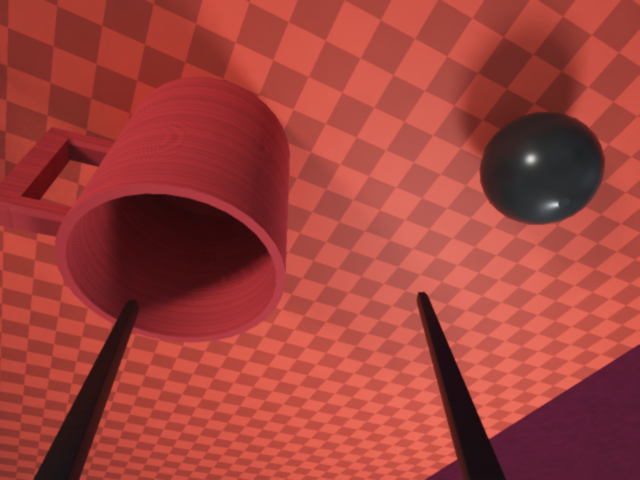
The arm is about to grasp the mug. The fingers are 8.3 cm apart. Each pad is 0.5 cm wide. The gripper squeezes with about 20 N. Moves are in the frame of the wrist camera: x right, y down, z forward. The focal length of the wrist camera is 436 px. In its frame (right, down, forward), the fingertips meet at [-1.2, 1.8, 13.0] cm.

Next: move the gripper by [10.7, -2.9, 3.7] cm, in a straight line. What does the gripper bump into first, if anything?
Nothing

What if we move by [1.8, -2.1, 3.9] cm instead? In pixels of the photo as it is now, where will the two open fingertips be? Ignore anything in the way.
[226, 233] and [441, 227]

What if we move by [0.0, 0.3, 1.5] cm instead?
[156, 306] and [407, 299]

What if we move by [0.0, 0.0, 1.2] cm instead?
[153, 298] and [408, 291]

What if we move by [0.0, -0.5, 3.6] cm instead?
[177, 277] and [396, 271]

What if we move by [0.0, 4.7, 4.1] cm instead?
[181, 410] and [394, 403]

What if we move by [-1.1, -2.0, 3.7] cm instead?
[149, 237] and [368, 231]

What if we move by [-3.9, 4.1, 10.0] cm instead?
[142, 353] and [300, 348]

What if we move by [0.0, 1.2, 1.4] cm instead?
[156, 334] and [407, 327]
